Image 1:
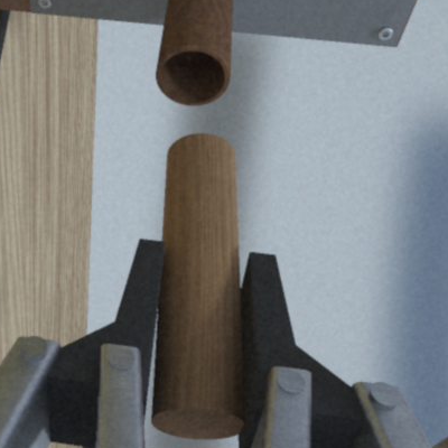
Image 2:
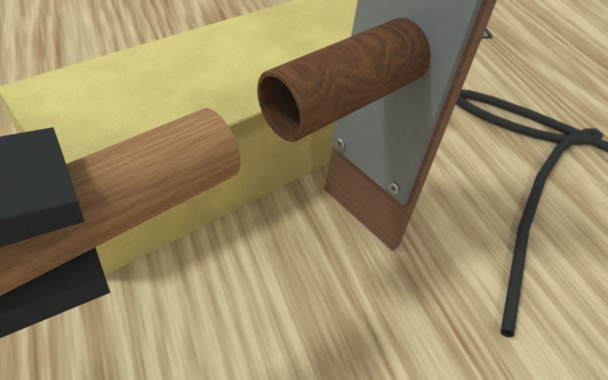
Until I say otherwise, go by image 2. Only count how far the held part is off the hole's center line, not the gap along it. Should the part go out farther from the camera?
Yes
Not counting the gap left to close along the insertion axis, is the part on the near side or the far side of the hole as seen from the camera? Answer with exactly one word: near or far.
near
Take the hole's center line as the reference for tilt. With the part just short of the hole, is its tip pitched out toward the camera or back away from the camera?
Back away from the camera
